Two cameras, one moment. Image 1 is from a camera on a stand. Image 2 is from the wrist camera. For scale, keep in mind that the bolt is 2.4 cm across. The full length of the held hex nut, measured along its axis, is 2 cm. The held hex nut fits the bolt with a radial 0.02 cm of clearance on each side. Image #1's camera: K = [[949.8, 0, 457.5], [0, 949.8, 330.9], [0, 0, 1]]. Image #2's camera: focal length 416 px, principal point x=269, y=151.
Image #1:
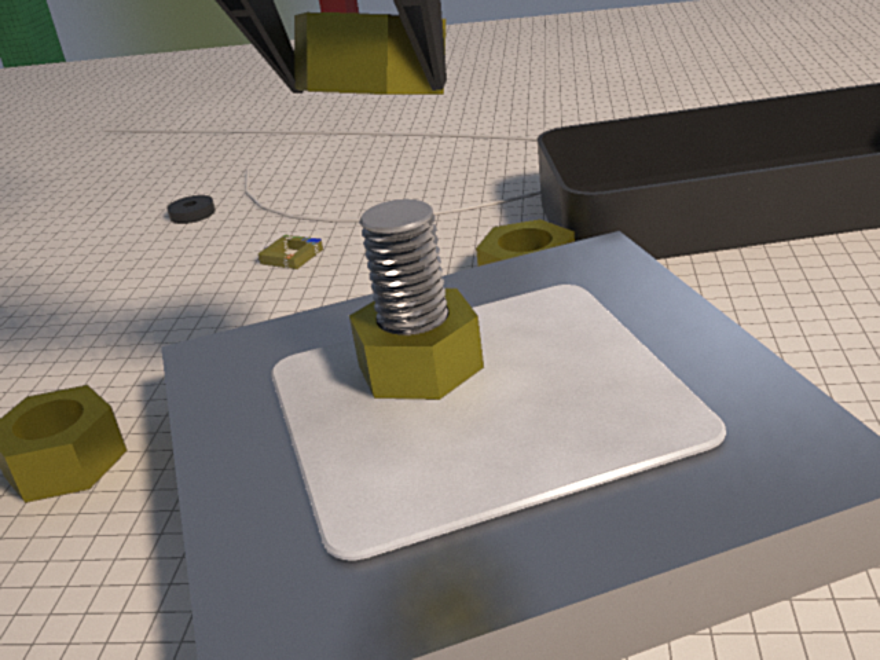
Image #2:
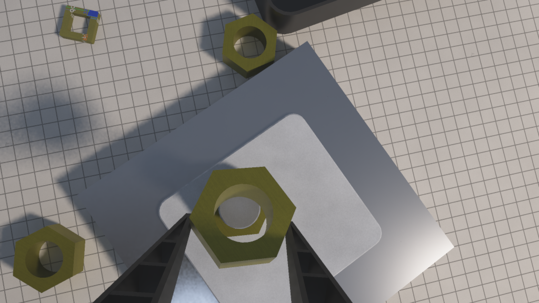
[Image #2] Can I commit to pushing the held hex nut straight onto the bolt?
Not yet. Swing the held hex nut's tail end 4° left and 16° down in the image, pivoting on its leading end. Move the held hex nut 0.5 mm right and 4.9 mm up in the image. Then slide it straight on.
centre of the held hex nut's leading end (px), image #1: x=368, y=92
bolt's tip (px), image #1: x=396, y=212
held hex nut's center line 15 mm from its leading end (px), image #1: x=368, y=37
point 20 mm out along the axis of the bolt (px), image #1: x=386, y=151
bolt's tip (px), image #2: x=239, y=207
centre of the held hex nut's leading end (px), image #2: x=239, y=222
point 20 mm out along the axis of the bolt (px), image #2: x=240, y=209
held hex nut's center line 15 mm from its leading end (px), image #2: x=242, y=215
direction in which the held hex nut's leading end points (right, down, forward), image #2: [-0.15, 0.37, 0.92]
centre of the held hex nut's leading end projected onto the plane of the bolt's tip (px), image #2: x=238, y=216
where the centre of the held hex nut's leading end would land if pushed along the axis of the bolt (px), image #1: x=389, y=219
